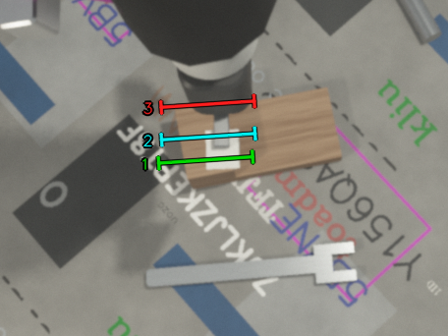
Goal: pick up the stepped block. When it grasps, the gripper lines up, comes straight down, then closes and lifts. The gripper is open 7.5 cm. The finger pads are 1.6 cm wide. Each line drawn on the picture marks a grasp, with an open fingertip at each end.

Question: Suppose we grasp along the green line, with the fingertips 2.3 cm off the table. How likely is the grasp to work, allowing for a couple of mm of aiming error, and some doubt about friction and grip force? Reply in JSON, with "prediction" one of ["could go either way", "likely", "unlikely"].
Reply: {"prediction": "likely"}
